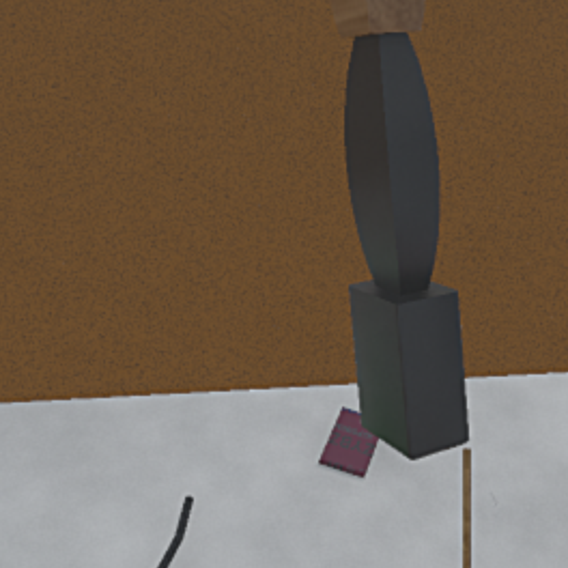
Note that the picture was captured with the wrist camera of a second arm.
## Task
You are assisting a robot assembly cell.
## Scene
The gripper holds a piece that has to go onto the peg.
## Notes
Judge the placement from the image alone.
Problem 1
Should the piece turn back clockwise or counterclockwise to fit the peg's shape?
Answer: clockwise
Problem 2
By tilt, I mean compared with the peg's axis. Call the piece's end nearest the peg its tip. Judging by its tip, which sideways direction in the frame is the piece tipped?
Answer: Right
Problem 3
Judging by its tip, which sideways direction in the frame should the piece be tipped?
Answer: Left
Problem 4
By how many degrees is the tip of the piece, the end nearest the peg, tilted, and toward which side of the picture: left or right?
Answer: 4.3° to the right
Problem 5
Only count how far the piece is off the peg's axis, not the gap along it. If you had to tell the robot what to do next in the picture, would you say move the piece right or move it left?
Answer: I'd say move it right.
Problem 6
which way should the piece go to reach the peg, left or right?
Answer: right
